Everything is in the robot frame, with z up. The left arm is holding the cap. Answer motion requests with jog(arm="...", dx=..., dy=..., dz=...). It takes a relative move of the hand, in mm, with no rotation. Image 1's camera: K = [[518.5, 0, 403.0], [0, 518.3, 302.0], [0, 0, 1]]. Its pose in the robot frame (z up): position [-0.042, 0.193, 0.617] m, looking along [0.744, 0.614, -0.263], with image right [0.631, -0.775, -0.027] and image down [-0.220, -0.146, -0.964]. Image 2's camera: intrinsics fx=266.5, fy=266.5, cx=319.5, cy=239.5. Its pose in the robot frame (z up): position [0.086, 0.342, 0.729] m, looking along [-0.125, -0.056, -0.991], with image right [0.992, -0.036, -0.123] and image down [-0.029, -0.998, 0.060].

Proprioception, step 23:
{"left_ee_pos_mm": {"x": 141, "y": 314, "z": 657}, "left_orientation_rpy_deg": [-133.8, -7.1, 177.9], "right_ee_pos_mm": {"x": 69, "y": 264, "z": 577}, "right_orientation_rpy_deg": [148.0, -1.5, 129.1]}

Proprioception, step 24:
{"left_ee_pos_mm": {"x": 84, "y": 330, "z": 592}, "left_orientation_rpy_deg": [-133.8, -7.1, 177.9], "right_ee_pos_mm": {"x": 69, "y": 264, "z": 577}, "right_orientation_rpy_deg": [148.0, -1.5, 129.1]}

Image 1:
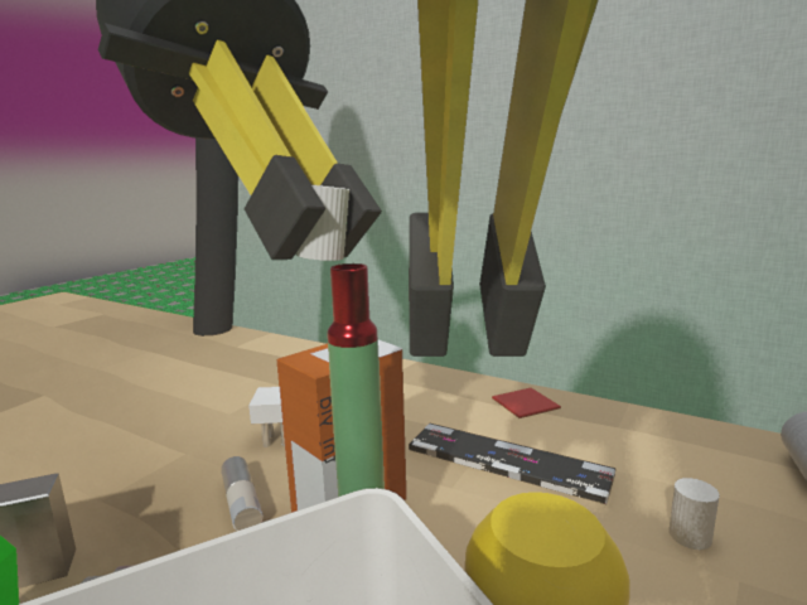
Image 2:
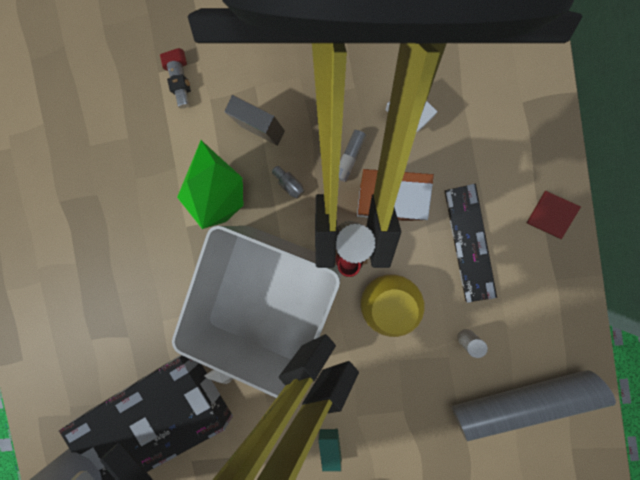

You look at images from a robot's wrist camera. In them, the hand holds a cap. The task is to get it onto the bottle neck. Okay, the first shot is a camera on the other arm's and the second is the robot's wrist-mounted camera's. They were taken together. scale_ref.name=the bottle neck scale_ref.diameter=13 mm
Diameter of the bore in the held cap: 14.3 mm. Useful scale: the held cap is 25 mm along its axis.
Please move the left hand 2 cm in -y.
jog(arm="left", dx=0, dy=-20, dz=0)

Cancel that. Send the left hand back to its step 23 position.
jog(arm="left", dx=57, dy=-16, dz=65)
